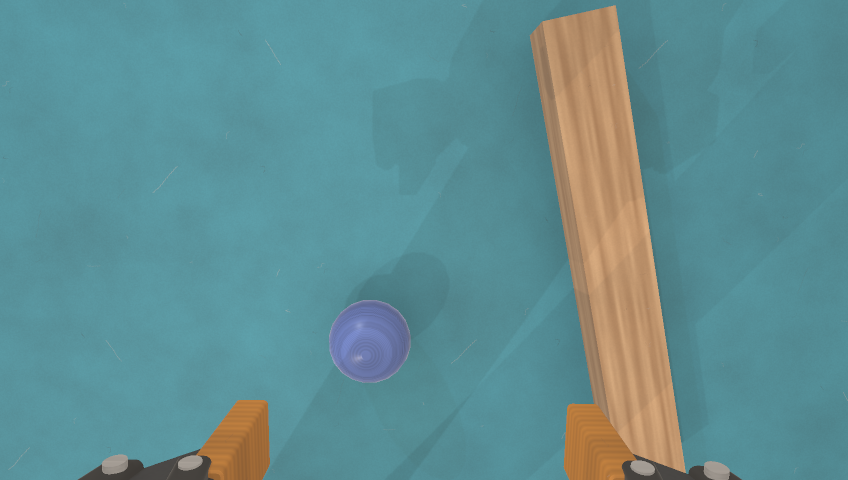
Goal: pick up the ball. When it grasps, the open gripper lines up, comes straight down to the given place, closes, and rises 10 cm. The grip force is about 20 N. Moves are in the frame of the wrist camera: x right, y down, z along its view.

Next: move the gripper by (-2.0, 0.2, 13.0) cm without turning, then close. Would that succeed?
Yes.
